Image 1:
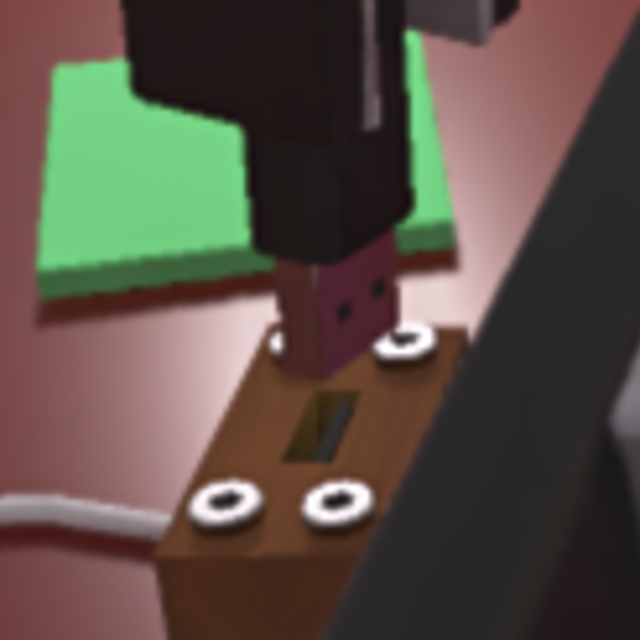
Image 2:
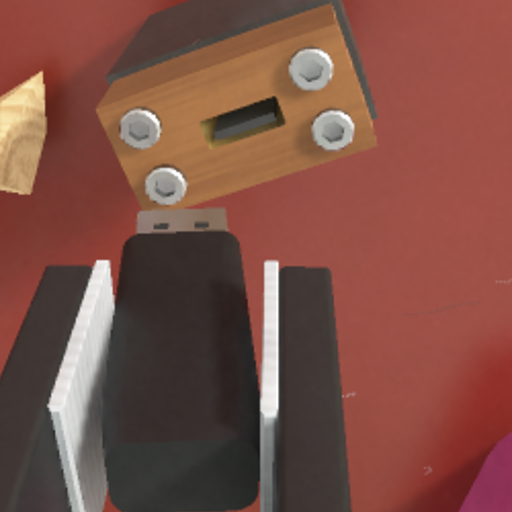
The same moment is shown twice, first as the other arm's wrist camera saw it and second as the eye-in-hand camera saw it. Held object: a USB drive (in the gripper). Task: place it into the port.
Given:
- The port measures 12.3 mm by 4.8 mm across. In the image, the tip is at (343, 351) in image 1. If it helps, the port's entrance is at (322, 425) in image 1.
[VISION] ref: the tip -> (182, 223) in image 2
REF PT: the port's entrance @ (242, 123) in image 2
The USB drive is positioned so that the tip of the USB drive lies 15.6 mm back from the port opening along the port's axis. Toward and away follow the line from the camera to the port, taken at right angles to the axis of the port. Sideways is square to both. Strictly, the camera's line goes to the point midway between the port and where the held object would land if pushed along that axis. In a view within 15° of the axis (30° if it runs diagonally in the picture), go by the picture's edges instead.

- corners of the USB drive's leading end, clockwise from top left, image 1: (280, 375), (360, 320), (403, 328), (324, 384)
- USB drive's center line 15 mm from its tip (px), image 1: (333, 201)
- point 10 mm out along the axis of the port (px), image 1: (311, 340)
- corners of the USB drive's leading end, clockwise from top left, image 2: (137, 210), (225, 206), (226, 236), (139, 240)
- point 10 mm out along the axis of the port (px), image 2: (238, 147)
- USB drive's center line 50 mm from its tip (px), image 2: (182, 463)
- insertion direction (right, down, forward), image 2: [0.05, -0.50, 0.86]
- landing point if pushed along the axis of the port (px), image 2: (194, 178)
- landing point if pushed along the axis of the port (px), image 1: (359, 489)
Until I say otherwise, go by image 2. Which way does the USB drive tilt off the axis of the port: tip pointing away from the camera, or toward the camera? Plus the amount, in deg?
away, 3°
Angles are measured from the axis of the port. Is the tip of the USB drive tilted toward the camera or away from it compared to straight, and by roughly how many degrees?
Away from the camera, 3°
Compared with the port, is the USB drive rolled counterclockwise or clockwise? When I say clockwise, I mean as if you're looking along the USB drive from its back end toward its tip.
clockwise
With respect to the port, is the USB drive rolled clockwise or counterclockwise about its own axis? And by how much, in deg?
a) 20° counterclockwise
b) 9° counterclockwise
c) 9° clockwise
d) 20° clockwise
d
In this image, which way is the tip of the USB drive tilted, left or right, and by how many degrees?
Left, 6 degrees
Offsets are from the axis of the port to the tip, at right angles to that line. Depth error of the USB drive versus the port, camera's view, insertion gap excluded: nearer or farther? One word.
farther
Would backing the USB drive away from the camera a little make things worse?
Yes
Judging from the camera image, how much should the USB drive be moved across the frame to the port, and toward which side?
5.3 mm toward the right
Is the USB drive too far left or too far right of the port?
left
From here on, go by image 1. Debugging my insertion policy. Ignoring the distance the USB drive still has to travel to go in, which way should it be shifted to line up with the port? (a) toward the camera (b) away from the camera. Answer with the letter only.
b
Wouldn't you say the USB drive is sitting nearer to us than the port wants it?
Yes
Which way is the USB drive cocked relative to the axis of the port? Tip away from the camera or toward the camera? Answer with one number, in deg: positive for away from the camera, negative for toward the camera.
-6
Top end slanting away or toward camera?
away
